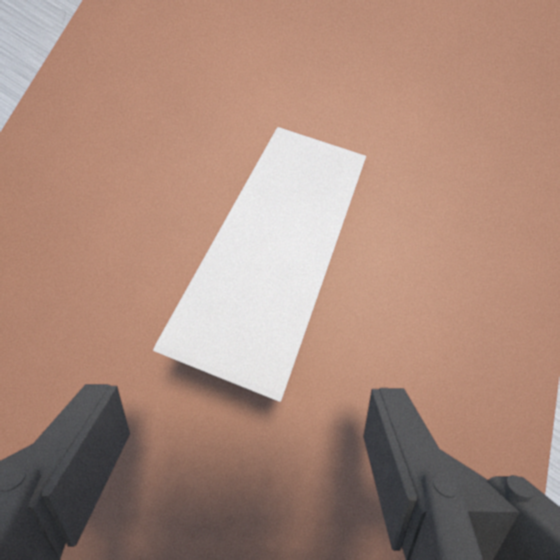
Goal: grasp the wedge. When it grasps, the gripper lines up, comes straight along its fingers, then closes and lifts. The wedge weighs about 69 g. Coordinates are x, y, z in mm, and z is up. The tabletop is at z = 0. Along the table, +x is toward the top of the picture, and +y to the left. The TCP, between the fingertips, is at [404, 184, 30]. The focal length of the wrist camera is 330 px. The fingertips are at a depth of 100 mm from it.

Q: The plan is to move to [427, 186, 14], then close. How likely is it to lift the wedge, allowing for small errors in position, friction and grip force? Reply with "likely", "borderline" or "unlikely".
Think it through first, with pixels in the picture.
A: Open fingertips: [147, 338] and [346, 341]
Their height above the table: 14 mm
Way in: clear.
The fingers overlap it by 24 mm from their tips.
Width at the pads: 49 mm
Once gripped, the pads press on it about 10° from head-on.
Weight: about 69 g
Center of mass: [265, 274]
The pads can hold that.
Answer: likely

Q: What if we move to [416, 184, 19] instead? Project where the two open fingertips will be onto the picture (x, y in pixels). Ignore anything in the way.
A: [142, 370] and [356, 373]

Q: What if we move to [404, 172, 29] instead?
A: [164, 409] and [403, 412]

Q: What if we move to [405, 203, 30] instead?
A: [63, 406] and [304, 409]

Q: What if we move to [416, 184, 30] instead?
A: [129, 369] and [364, 372]

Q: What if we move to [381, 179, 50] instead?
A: [96, 529] and [419, 534]

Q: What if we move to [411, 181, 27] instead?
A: [141, 387] and [374, 390]

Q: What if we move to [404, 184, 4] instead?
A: [156, 400] and [348, 402]
